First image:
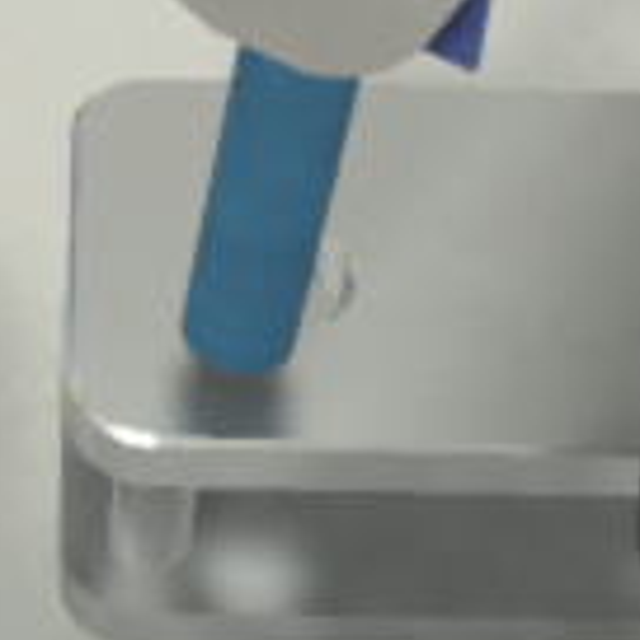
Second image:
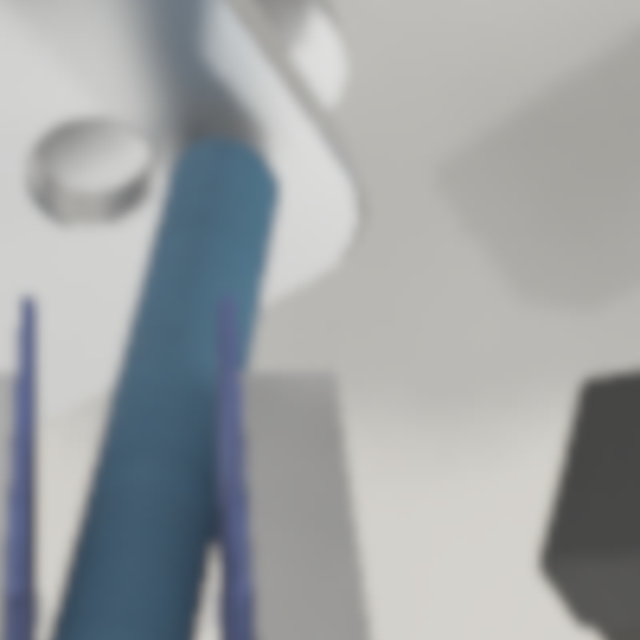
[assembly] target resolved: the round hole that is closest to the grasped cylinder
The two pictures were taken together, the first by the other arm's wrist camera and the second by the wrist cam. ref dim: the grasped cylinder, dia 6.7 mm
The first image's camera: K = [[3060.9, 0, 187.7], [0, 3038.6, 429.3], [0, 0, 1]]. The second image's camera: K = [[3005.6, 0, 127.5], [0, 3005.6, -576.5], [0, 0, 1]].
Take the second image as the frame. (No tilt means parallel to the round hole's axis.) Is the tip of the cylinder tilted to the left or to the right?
The tip is tilted to the right.
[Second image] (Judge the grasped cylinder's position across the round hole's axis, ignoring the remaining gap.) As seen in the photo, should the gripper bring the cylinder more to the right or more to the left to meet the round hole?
It should bring it more to the left.
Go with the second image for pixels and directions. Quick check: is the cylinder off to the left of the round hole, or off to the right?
It's off to the right.
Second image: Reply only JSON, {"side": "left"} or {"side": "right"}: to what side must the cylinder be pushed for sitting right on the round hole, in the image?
{"side": "left"}
